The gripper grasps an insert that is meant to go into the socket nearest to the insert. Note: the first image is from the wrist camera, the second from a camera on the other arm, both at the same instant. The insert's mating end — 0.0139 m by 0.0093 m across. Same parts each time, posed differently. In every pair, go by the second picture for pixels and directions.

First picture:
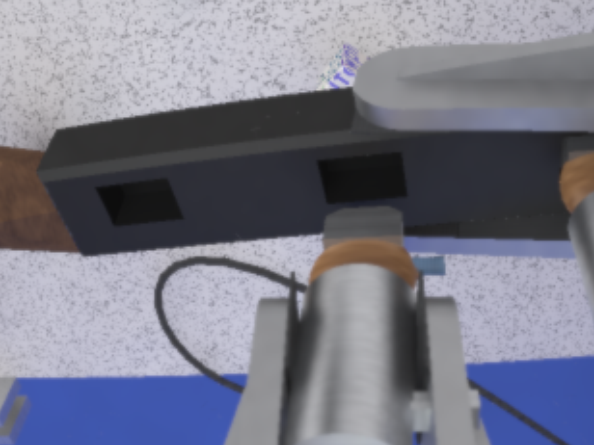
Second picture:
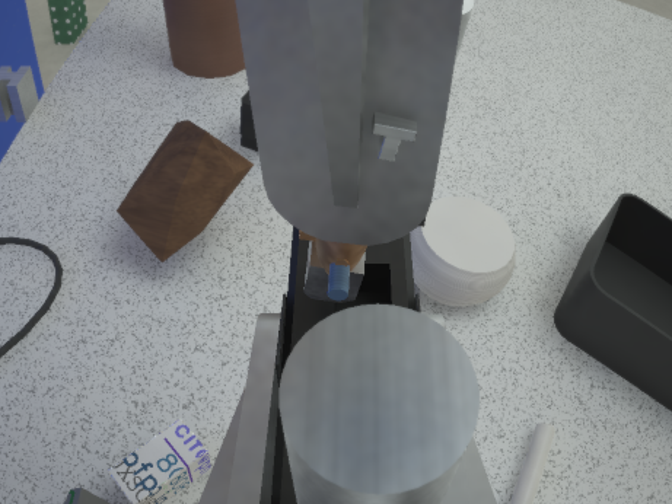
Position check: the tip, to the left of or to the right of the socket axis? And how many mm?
6.9 mm left
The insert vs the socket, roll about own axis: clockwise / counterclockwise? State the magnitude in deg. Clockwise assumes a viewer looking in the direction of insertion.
2.3° clockwise

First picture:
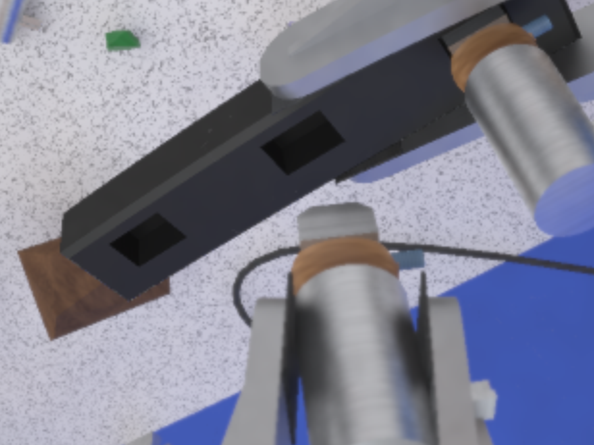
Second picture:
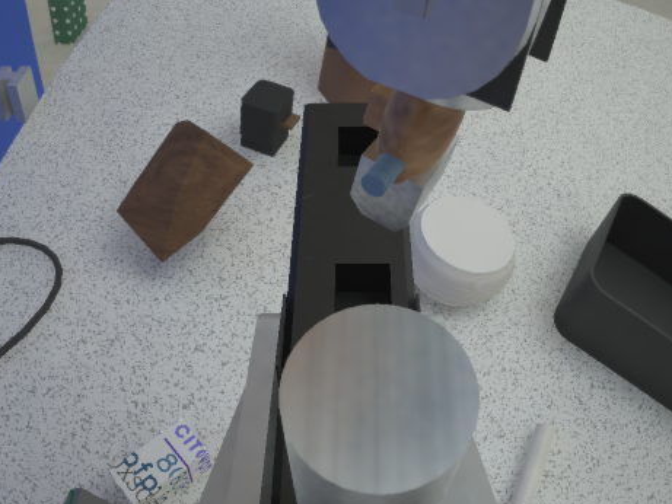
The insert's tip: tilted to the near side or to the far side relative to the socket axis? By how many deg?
0.5° to the far side
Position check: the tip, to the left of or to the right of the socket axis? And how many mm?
3.9 mm right
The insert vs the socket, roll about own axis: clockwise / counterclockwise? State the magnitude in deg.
28.8° clockwise

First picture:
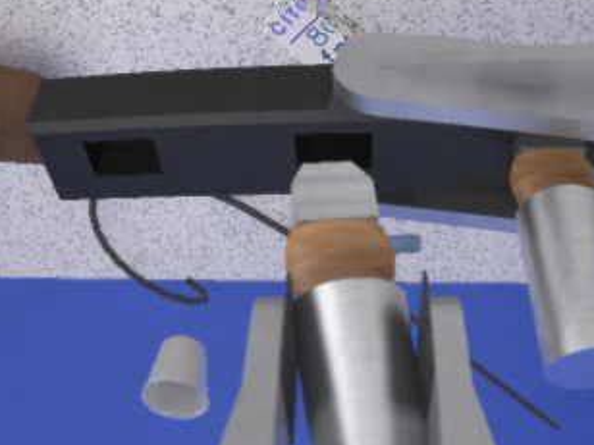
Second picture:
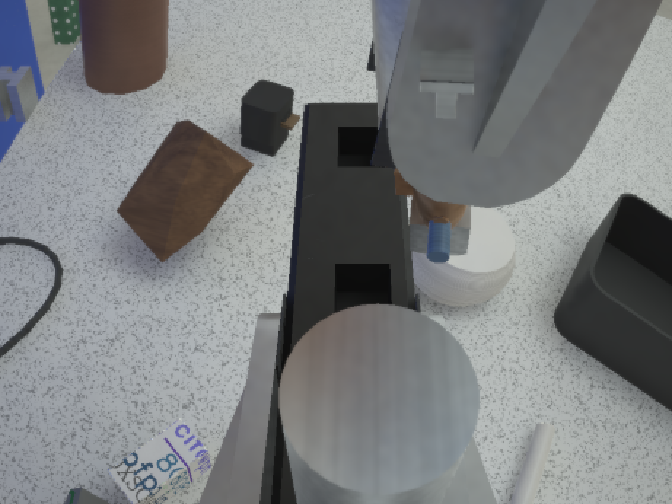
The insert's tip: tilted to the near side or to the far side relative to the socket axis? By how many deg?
9.1° to the far side
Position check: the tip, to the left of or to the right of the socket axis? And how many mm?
12.8 mm right
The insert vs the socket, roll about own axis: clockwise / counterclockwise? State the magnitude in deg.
7.8° clockwise

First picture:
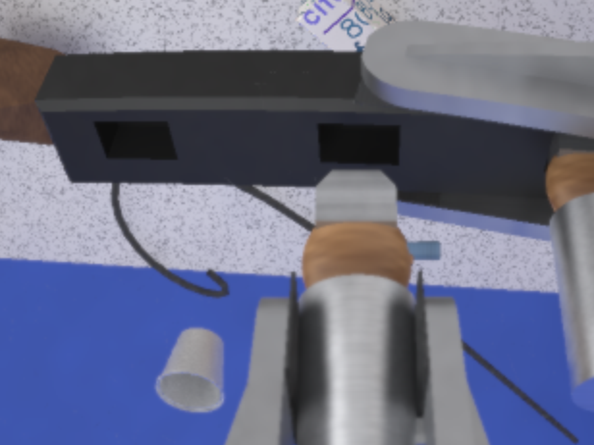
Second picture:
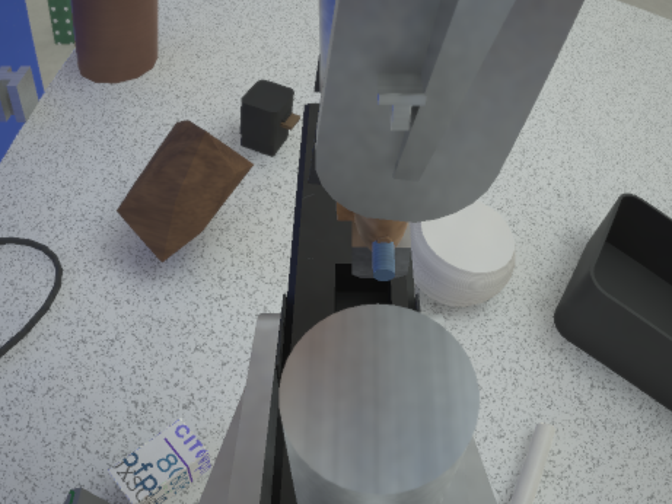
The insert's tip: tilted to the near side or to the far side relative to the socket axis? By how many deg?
3.6° to the far side
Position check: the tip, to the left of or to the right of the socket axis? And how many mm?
2.4 mm right
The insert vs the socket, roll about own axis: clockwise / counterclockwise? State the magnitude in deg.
0.0°
